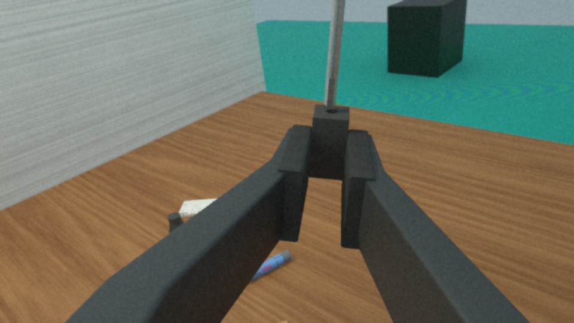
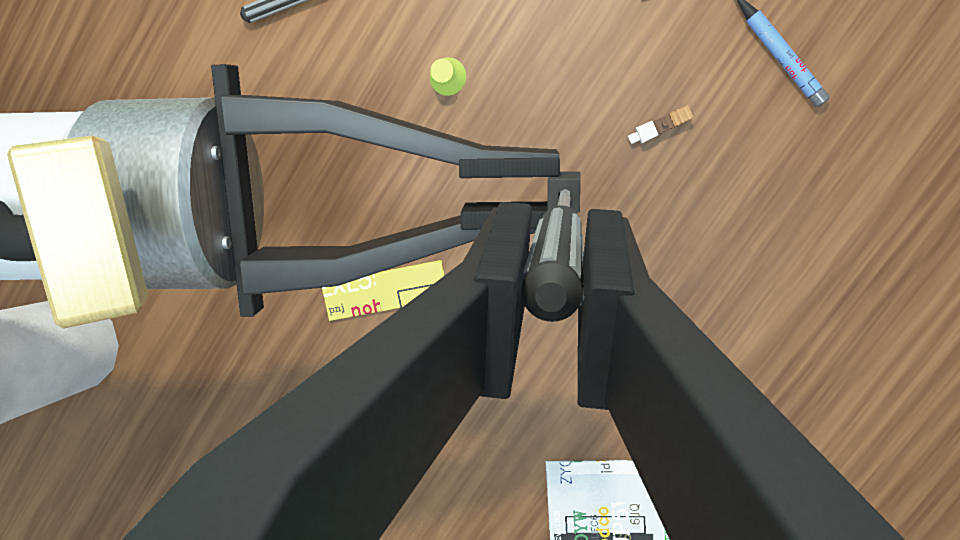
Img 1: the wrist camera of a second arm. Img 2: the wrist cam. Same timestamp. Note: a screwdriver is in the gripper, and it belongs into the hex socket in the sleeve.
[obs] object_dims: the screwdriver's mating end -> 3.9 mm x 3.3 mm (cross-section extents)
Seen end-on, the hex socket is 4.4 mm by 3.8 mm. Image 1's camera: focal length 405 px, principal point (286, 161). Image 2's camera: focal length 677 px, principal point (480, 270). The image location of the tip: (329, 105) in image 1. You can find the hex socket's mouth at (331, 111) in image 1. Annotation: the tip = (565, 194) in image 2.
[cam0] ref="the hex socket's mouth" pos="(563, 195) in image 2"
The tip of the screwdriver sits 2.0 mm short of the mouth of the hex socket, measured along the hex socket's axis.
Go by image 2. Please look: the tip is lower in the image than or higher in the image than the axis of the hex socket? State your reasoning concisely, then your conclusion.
Tip at (565, 194), hex socket at (563, 195)
Gap along the axis ≈ 2.0 mm
Pushed straight in, it lands at (565, 193)
Its miss has a component of 2.7 px up in the image
Scale that way ≈ 2.79 px/mm
Offset = 2.7 / 2.79 = 1.0 mm
Final answer: Higher
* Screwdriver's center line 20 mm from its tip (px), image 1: (334, 46)
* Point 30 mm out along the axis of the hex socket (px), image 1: (340, 20)
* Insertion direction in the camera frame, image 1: [-0.03, 0.87, 0.49]
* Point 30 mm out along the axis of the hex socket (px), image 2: (561, 209)
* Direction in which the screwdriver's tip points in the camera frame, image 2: [0.14, -0.25, 0.96]
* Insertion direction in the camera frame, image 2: [0.14, -0.25, 0.96]
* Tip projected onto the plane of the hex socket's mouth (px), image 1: (329, 110)
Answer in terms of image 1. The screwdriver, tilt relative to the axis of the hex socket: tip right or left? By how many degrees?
0 degrees
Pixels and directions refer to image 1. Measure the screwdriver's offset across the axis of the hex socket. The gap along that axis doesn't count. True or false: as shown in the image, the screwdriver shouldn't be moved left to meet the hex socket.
True
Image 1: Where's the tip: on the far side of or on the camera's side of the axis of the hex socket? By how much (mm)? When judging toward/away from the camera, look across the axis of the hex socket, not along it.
0.6 mm to the far side
